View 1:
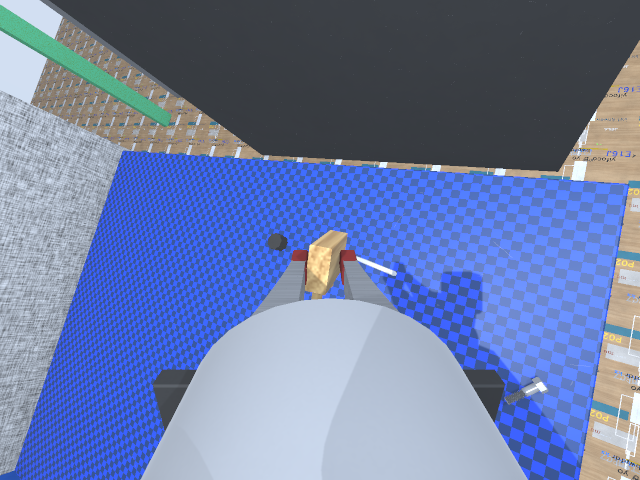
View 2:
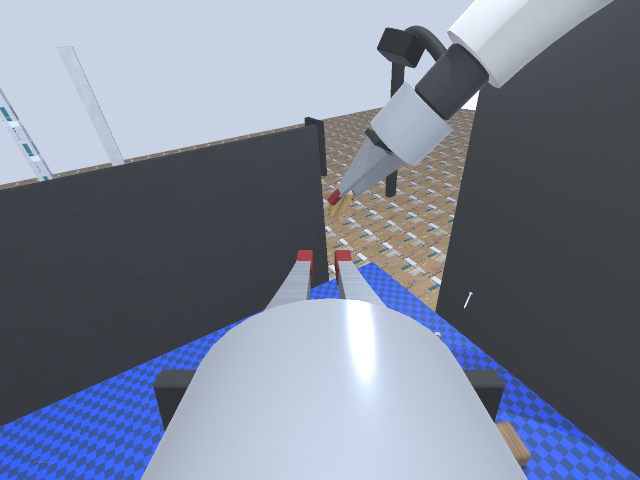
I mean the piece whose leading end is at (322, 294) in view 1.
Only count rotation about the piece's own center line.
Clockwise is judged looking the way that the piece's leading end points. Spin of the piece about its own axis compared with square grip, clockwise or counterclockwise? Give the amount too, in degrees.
16° clockwise

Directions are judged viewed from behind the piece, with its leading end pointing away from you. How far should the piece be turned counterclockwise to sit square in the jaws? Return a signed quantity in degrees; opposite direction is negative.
+16

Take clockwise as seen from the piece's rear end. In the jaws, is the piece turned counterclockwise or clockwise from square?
Clockwise
